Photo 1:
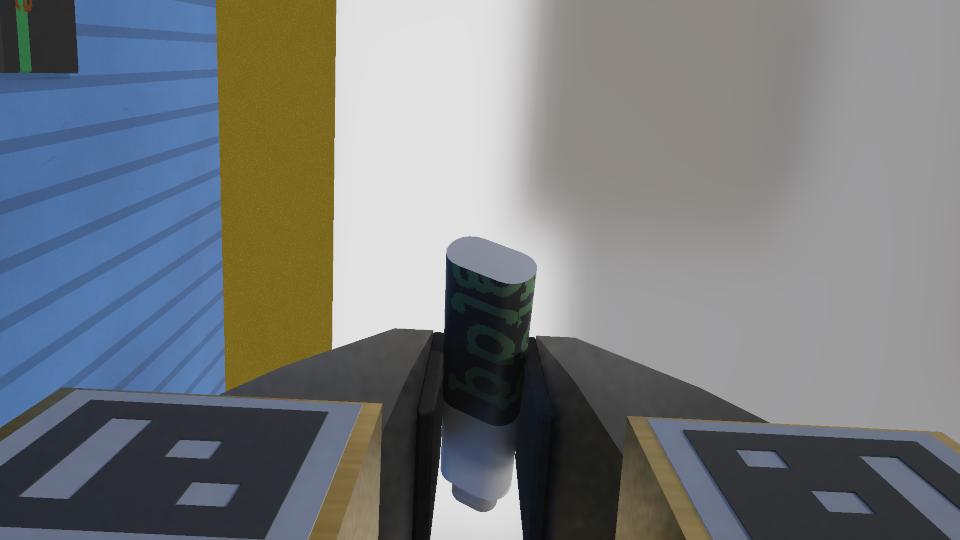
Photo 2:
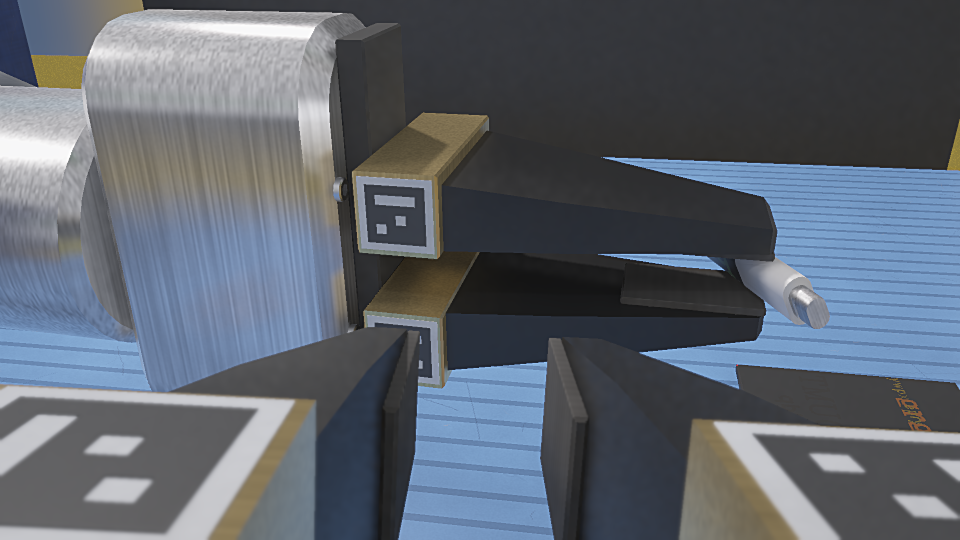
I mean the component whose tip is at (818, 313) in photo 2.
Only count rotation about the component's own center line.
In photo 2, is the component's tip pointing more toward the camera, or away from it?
toward
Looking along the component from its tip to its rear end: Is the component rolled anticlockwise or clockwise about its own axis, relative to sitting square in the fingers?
anticlockwise
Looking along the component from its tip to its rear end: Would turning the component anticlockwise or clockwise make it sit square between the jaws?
clockwise
